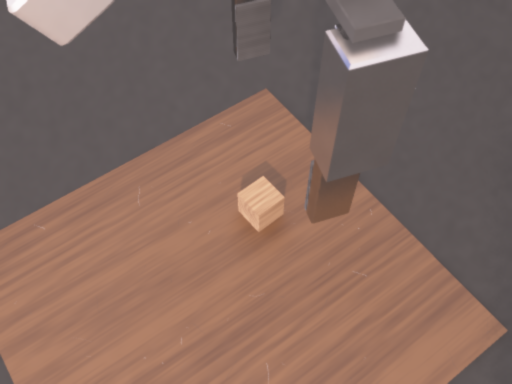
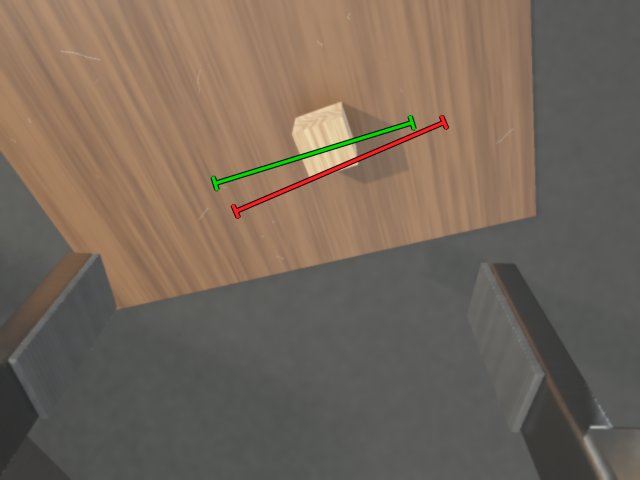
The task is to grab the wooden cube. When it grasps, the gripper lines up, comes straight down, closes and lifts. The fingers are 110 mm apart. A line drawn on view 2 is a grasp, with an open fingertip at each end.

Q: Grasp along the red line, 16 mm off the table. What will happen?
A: It's held firmly, and lifts cleanly.
